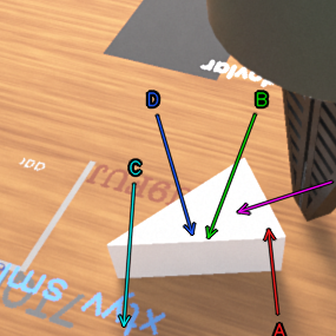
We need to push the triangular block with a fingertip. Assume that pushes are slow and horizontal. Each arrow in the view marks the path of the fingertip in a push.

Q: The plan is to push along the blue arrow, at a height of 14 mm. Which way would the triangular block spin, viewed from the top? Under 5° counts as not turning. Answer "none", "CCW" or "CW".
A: CCW
